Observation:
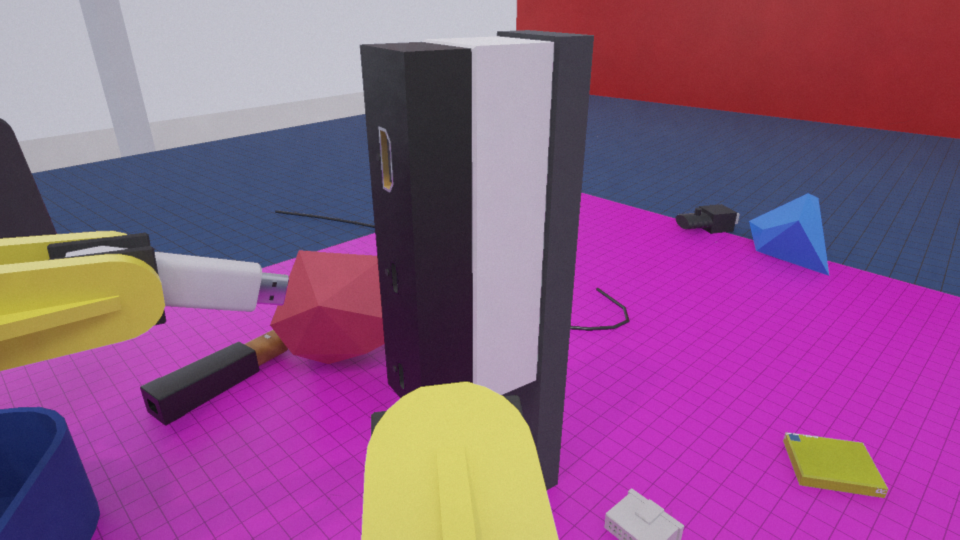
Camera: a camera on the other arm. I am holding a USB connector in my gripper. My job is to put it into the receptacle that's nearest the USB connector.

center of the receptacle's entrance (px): [394, 278]
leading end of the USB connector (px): [285, 290]
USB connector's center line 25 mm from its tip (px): [175, 280]
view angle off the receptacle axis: 68.3°
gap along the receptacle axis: 27.1 mm
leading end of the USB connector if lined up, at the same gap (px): [294, 305]
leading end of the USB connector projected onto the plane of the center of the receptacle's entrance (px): [383, 265]
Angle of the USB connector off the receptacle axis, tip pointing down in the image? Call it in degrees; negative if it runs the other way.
19.8
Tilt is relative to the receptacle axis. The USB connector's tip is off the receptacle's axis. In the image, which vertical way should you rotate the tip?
Up
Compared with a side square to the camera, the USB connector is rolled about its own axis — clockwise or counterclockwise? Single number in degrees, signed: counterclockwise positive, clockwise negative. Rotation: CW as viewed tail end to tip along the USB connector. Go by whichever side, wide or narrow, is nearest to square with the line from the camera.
-22.1
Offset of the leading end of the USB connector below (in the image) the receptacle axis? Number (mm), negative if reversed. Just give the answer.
-4.1
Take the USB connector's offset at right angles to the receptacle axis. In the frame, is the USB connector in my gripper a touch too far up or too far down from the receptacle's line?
up
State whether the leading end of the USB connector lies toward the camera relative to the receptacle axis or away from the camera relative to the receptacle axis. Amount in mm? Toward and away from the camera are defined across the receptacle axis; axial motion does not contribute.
away, 5.8 mm
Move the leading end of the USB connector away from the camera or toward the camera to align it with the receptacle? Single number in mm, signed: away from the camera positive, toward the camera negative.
-5.8
